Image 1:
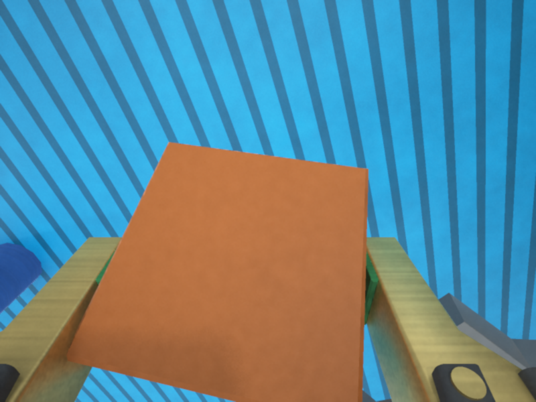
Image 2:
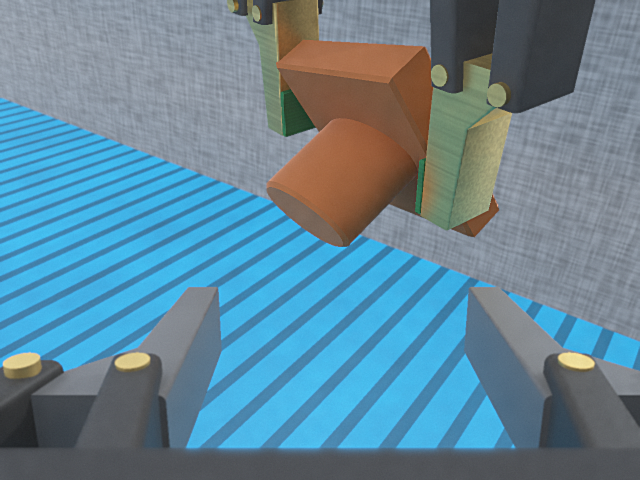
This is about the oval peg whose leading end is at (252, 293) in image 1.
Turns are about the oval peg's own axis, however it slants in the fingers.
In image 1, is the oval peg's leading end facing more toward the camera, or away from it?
away
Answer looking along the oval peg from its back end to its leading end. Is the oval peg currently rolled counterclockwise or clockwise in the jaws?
clockwise
